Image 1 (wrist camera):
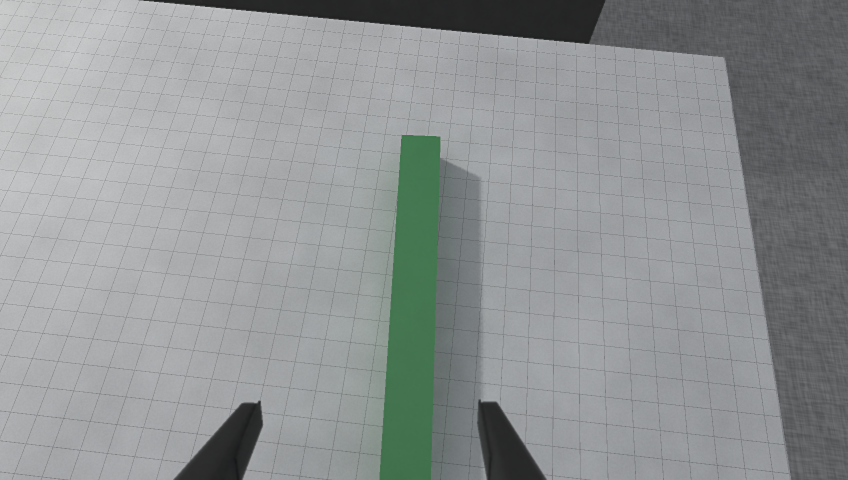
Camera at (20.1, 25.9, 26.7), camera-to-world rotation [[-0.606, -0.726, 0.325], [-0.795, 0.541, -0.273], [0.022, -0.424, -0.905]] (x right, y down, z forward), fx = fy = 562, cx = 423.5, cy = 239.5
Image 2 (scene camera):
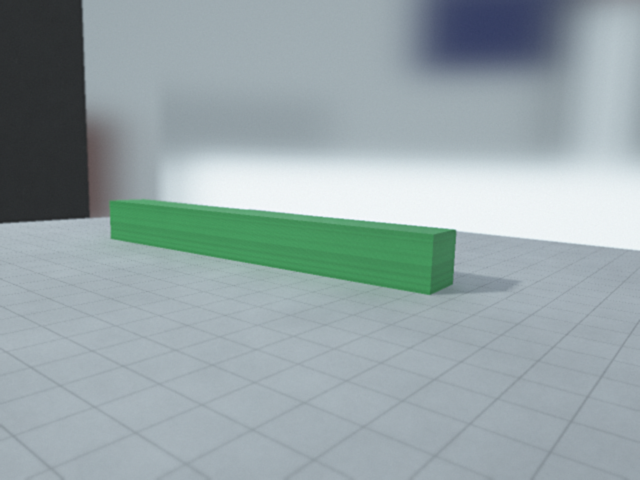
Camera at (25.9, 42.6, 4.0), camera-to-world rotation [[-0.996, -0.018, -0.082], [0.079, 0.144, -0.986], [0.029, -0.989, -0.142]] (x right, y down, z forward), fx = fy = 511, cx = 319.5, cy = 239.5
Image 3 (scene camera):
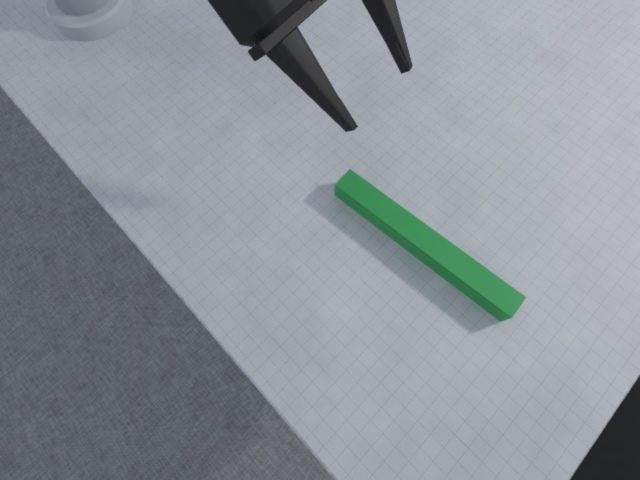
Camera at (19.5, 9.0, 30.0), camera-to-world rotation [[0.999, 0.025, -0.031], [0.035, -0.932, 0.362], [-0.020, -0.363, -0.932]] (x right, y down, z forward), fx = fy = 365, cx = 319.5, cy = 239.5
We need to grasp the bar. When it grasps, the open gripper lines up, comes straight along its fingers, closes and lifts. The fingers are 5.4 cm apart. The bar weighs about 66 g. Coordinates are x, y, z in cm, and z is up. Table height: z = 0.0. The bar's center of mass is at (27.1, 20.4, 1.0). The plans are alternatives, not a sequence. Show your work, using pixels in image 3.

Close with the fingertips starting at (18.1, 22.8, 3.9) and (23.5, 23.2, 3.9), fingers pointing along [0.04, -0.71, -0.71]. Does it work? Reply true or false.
Open fingertips: (315, 197) and (382, 194)
Their height above the table: 3.9 cm
Way in: clear.
Between the pads: nothing. They close 2.4 cm to the side of it.
Answer: false

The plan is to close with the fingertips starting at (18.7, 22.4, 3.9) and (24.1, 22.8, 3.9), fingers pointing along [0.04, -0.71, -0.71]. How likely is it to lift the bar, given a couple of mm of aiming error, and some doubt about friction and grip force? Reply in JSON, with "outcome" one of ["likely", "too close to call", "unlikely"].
Open fingertips: (322, 202) and (390, 199)
Their height above the table: 3.9 cm
Way in: clear.
Between the pads: nothing. They close 2.3 cm to the side of it.
Answer: {"outcome": "unlikely"}
